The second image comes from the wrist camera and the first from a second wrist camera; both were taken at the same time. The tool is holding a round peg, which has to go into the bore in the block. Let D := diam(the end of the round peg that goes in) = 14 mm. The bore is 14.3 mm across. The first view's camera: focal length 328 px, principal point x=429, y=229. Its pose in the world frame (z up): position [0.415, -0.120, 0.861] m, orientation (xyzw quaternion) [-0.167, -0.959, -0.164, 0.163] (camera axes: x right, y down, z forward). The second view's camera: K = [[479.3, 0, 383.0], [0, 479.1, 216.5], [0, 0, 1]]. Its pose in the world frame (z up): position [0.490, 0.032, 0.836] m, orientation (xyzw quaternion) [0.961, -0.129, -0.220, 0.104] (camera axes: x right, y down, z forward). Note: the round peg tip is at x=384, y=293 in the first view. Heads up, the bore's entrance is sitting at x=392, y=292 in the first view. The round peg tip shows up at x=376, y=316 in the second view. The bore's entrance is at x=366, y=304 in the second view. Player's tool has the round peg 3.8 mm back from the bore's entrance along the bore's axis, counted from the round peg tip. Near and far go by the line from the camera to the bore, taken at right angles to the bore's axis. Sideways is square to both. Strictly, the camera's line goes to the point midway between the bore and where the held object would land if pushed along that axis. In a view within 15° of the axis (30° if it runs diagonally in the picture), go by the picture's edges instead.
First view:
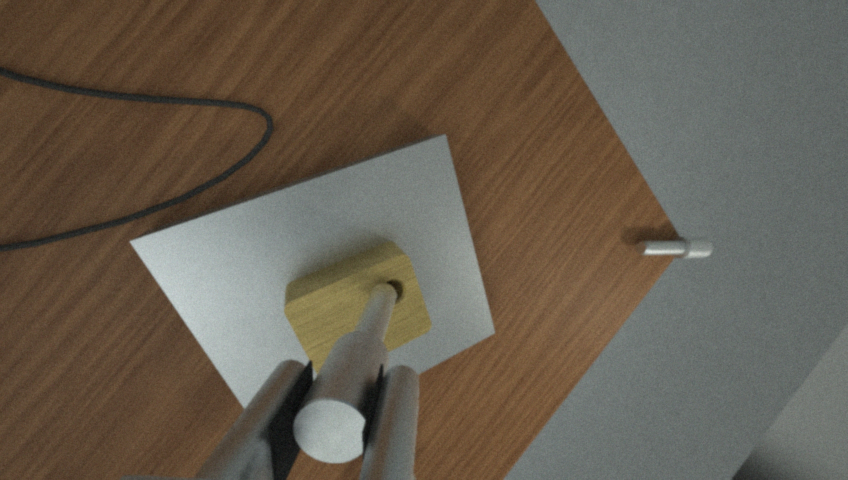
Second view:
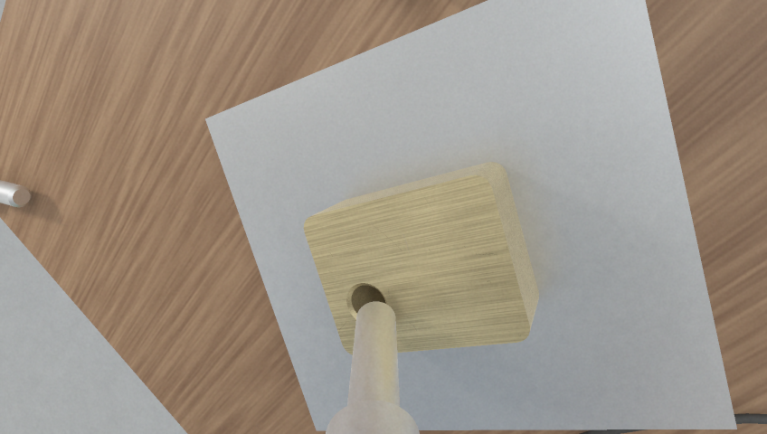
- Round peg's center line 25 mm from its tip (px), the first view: x=376, y=315
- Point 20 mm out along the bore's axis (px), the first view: x=402, y=308
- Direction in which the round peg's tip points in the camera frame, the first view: [0.03, -0.24, 0.97]
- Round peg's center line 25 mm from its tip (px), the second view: x=375, y=357
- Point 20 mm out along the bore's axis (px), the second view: x=341, y=329
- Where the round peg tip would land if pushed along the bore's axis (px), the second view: x=380, y=312
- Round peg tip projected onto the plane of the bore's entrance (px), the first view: x=382, y=290

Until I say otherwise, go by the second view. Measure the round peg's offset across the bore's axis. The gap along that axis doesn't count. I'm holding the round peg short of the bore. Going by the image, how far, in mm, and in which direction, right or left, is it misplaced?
5.5 mm, right

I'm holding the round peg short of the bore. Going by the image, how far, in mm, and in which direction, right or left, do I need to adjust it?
5.5 mm, left

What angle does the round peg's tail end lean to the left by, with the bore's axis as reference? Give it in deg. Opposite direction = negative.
-19

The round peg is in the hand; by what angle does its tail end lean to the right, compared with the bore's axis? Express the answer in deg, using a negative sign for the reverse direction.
+19
